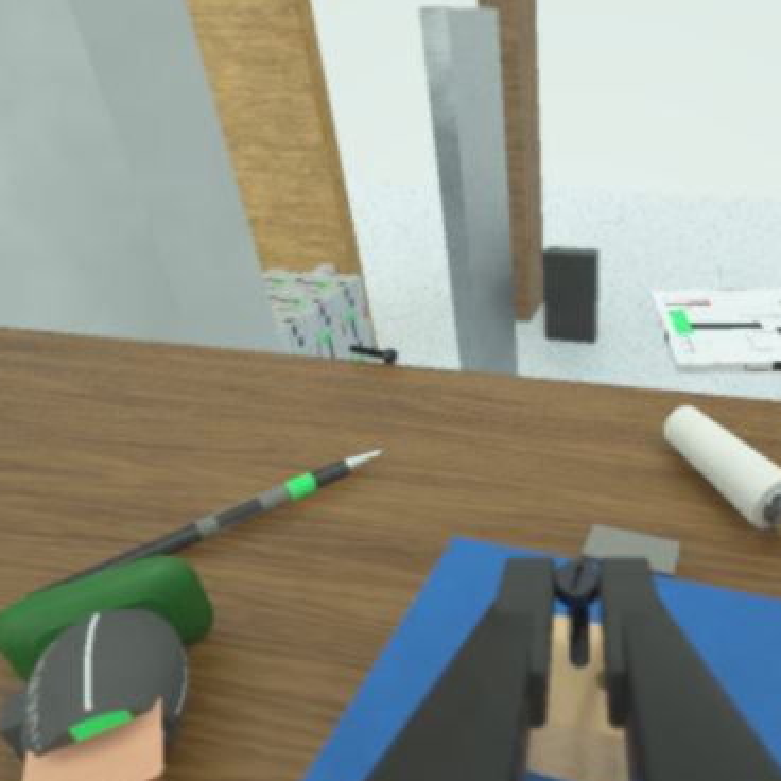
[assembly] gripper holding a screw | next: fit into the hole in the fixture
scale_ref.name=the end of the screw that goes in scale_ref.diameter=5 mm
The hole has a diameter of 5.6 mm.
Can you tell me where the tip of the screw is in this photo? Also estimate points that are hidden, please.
(579, 659)
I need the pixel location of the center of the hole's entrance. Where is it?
(607, 680)
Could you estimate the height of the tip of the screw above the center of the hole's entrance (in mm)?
3
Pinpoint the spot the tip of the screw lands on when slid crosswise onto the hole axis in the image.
(607, 672)
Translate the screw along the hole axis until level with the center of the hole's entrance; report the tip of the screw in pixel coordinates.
(579, 666)
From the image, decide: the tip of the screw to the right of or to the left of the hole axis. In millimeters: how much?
6 mm left
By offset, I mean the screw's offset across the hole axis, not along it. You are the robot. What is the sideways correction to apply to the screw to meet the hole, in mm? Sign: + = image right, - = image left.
+6 mm
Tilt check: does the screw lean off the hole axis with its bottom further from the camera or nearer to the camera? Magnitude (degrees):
5.1 degrees further
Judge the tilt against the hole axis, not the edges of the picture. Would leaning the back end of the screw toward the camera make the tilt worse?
Yes
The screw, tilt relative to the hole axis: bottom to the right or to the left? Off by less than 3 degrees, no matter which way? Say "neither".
neither
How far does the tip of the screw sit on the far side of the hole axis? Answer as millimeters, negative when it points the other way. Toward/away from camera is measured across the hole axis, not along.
3
